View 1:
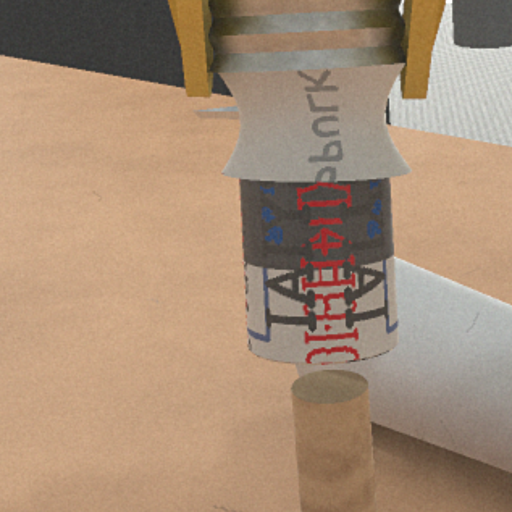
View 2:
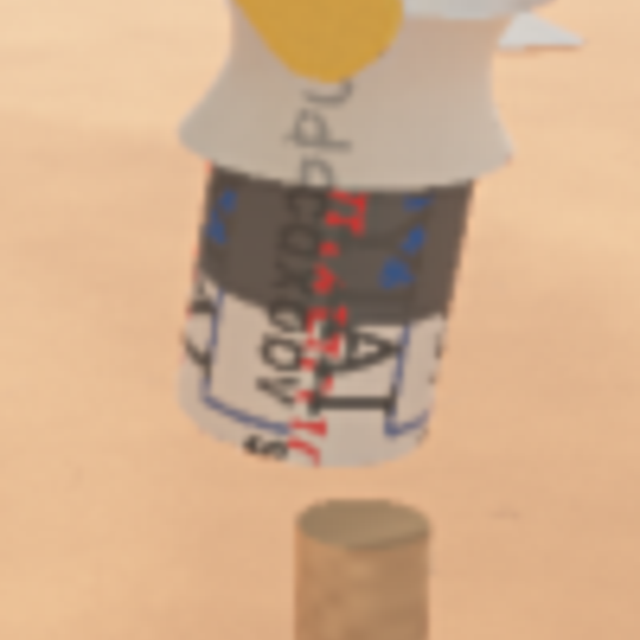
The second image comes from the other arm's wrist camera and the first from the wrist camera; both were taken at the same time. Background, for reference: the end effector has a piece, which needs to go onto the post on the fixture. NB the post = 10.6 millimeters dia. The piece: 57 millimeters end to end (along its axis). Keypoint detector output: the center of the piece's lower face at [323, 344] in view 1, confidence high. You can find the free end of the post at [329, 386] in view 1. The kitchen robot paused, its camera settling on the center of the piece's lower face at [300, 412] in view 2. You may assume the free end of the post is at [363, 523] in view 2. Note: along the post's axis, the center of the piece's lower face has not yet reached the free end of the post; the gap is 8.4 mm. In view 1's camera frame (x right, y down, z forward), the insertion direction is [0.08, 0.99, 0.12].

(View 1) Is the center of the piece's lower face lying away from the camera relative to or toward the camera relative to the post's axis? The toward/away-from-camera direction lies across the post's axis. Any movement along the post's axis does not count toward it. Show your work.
View 1: lower end at [323, 344], post at [329, 386]
View 2: lower end at [300, 412], post at [363, 523]
Let g be the gap along the axis, d the offset away from view 1's camera, and s the offset to the right in view 1
s ≈ -0.4 mm
In view 1 it looks 5.3 mm out along the axis: 0.91 g + 0.42 d = 5.3
In view 2 it looks -5.2 mm across the axis (right is positive): 0.96 d - 0.27 s = -5.2
Solving: g = 8.4 mm, d = -5.5 mm
Answer: toward

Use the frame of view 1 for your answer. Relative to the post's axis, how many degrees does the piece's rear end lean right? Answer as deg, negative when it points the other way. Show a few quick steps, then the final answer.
Lower end at [323, 344]
30 mm back along its center line: [311, 116]
If it were straight, that would be at [306, 121]
The difference has a component of 5.1 px right
At about 7.65 px/mm, that's 5.1 / 7.65 = 0.7 mm
Its rear end leans asin(0.7 / 30) = 1° that way, so its lower end points left
Answer: +1

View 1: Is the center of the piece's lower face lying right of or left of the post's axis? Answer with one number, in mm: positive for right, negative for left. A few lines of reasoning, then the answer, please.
Lower end at [323, 344], post at [329, 386]
Gap along the axis ≈ 8.4 mm
Pushed straight on, it lands at [327, 404]
Its miss has a component of 3.2 px left
Scale that way ≈ 7.41 px/mm
Offset = 3.2 / 7.41 = 0.4 mm
Answer: -0.4

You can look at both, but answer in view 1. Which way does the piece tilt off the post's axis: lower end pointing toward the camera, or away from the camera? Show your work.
If it were straight, the piece would be seen about 67° from end-on
It's seen about 75° from end-on
Its rear end leans 75 - 67 = 8° away from the camera, so its lower end points toward the camera
Answer: toward
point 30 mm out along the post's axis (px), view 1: [313, 173]
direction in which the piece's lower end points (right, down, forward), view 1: [0.05, 1.00, -0.03]
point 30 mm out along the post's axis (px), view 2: [375, 153]
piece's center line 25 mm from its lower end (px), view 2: [351, 111]
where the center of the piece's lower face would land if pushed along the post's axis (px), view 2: [297, 511]

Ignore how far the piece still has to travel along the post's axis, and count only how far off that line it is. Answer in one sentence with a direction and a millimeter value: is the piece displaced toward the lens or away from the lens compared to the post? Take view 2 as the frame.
It is displaced 2.0 mm away from the lens.

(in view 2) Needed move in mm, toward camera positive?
2.0 mm

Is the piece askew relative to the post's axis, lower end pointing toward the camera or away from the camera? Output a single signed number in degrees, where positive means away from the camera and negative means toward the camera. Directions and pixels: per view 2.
+4

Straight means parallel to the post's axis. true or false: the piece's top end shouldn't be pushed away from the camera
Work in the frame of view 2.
false

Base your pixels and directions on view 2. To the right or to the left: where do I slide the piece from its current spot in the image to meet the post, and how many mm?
To the right, 5.2 mm

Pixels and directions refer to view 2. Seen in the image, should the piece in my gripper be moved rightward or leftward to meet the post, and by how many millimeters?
Rightward, 5.2 mm
